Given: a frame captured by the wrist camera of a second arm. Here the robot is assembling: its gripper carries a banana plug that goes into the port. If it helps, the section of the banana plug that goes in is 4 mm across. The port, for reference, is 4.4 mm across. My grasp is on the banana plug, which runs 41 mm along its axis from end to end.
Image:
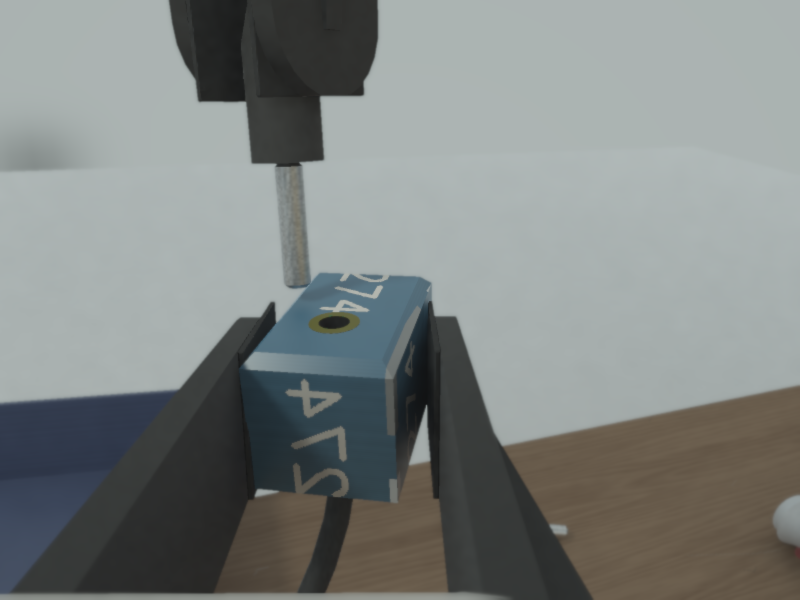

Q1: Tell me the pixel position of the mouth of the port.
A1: [334, 322]
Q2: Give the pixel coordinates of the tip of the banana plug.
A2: [297, 286]
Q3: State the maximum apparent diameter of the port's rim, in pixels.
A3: 32 px
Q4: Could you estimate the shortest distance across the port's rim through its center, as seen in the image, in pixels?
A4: 13 px
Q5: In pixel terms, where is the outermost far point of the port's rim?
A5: [333, 316]
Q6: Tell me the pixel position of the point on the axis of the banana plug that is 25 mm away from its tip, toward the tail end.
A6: [284, 110]
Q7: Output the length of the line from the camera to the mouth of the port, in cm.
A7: 9.8 cm
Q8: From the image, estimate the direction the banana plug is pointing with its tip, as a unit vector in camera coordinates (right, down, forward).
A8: [0.04, 0.97, 0.23]
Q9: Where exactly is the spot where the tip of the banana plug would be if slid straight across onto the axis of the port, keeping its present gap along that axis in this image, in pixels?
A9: [333, 308]
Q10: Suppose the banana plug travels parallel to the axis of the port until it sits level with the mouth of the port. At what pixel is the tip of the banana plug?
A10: [299, 299]
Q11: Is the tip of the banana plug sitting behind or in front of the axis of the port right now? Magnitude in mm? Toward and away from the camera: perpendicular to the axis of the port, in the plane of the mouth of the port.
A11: behind, 9.2 mm
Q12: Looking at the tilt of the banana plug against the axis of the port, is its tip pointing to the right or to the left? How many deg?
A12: left, 1°
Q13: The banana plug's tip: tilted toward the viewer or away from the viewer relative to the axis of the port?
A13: toward
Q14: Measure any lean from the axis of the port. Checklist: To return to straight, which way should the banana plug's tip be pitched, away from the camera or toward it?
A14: The tip should be pitched 10° away from the camera.
